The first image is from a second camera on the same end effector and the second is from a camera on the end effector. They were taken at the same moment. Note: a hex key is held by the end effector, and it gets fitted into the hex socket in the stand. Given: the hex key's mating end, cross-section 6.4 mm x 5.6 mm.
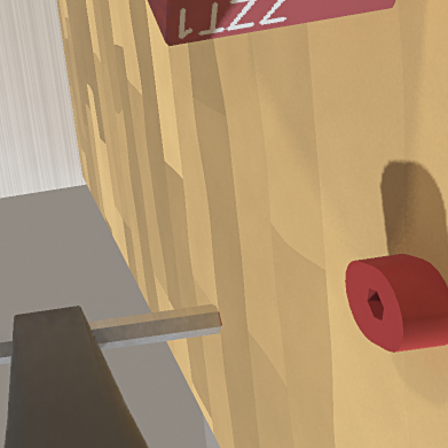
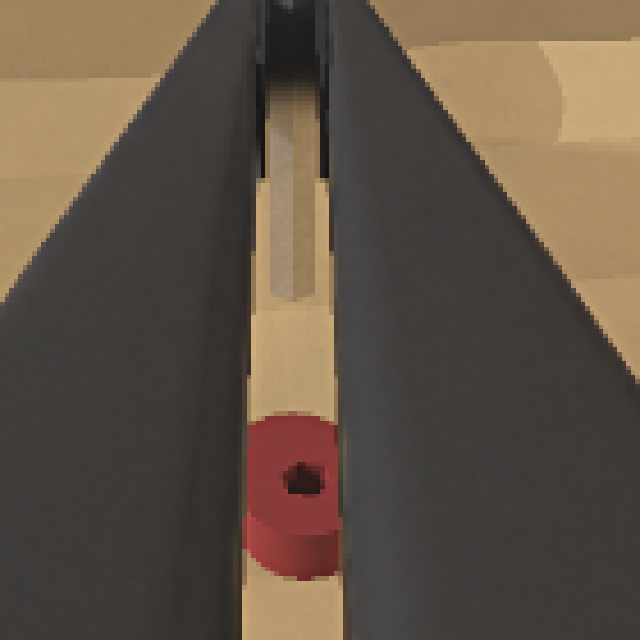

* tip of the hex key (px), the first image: (218, 318)
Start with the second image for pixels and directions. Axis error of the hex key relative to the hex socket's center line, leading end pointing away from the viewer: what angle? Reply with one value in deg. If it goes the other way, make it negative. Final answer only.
0
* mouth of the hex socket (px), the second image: (306, 478)
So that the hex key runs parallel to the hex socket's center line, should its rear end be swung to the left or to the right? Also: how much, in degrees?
0°
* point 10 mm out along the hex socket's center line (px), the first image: (326, 311)
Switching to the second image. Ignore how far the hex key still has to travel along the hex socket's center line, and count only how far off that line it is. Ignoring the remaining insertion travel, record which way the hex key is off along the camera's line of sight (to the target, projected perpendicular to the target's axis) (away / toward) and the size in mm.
Away, 5.9 mm
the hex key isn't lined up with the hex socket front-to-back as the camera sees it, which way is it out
back, away from the camera
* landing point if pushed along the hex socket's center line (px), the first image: (361, 297)
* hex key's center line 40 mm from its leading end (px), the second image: (292, 21)
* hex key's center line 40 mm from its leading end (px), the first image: (39, 343)
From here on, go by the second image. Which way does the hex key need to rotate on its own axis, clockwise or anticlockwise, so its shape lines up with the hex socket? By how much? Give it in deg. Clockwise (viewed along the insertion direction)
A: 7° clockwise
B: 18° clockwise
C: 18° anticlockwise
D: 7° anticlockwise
C
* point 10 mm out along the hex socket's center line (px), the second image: (306, 431)
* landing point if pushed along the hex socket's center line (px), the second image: (292, 448)
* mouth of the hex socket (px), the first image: (375, 304)
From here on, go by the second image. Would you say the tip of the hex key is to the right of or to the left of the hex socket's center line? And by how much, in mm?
left, 1.9 mm
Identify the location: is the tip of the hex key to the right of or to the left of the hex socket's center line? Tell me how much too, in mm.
left, 1.9 mm
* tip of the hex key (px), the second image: (292, 288)
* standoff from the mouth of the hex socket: 30.9 mm
